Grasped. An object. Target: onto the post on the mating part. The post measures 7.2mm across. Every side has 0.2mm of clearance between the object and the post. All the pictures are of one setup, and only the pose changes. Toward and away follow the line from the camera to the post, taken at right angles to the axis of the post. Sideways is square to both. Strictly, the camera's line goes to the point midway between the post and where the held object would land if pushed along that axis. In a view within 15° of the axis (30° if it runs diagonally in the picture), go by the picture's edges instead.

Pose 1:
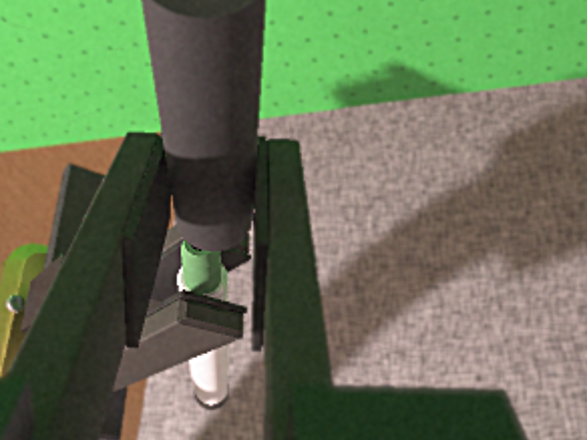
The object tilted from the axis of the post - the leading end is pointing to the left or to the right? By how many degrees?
0°
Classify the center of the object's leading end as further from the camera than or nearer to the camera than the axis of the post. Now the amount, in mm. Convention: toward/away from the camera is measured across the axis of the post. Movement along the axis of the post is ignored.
0 mm

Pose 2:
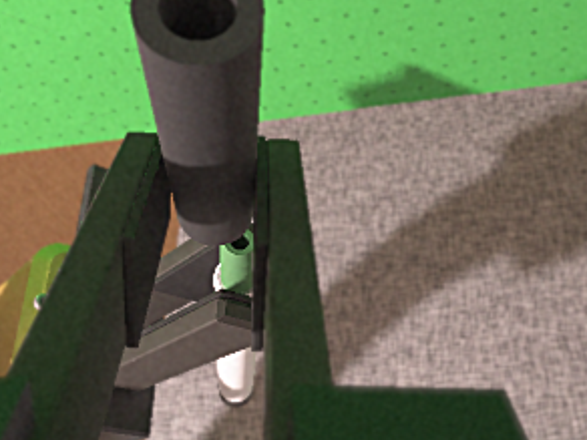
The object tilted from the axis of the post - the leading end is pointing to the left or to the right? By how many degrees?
right, 1°

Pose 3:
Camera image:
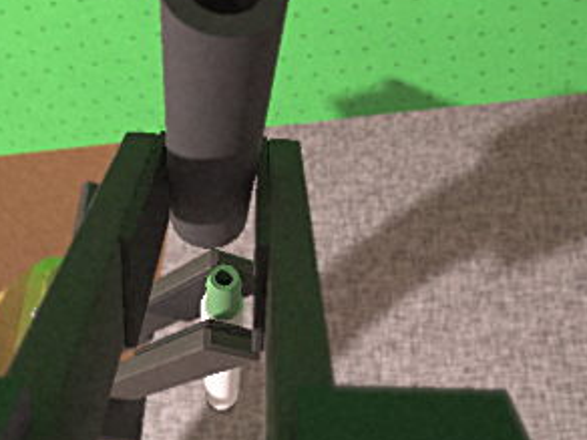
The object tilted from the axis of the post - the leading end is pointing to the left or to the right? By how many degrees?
left, 2°
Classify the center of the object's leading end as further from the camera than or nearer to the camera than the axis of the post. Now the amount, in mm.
0 mm

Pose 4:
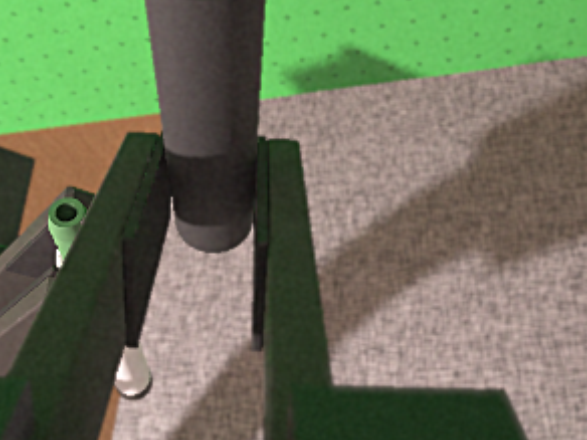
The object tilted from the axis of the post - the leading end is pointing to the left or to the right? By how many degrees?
0°
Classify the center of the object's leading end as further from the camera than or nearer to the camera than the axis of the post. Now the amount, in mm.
nearer, 7 mm

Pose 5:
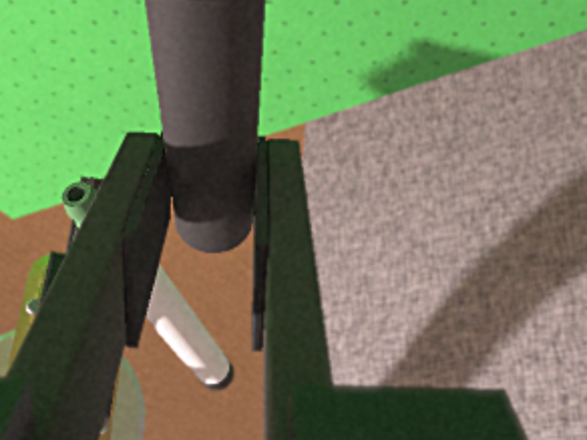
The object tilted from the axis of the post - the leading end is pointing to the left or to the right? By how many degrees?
left, 11°
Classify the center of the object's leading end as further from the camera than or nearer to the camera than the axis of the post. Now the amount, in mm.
nearer, 26 mm

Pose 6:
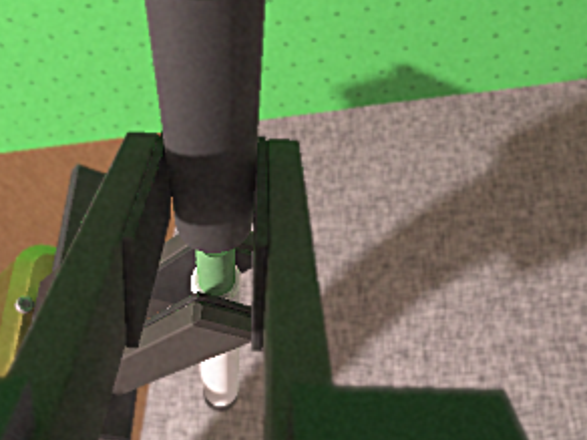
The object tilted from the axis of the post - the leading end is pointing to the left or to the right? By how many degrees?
0°
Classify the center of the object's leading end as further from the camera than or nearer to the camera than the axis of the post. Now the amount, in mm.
0 mm

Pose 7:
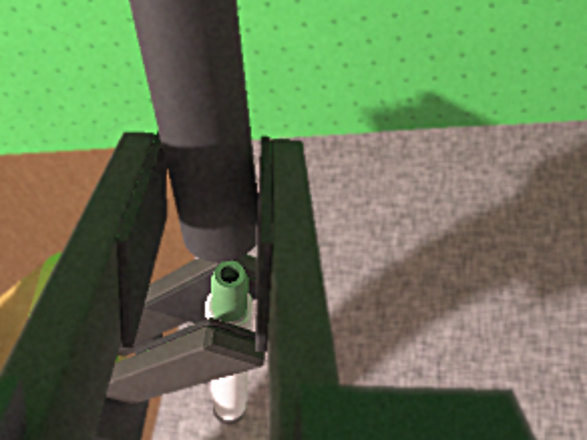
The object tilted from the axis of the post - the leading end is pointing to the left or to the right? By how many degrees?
right, 6°
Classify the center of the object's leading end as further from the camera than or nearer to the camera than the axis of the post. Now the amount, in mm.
nearer, 1 mm
